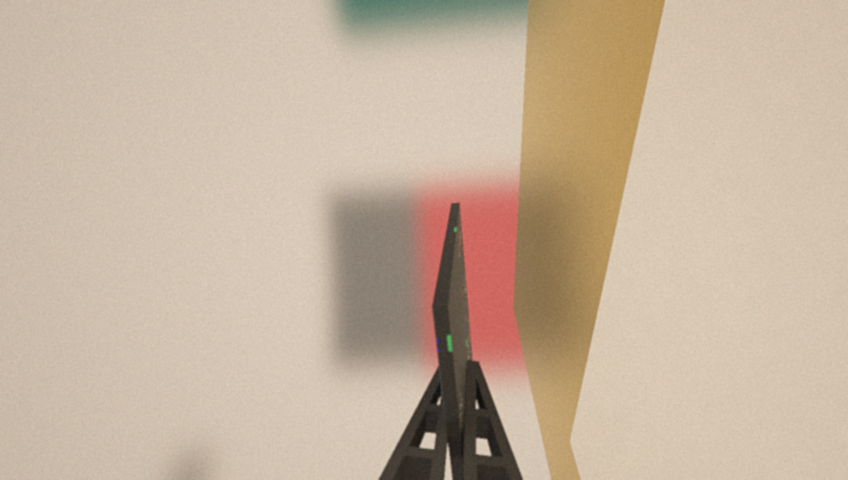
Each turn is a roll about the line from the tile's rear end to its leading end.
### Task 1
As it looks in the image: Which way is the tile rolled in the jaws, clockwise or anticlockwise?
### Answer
anticlockwise
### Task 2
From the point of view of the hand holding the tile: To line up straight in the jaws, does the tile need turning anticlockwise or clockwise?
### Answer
clockwise
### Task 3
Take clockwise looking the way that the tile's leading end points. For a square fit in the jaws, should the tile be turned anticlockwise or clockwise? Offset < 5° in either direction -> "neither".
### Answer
clockwise
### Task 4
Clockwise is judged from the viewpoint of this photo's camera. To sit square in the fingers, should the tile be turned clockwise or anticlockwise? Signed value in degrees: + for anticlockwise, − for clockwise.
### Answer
-7.4
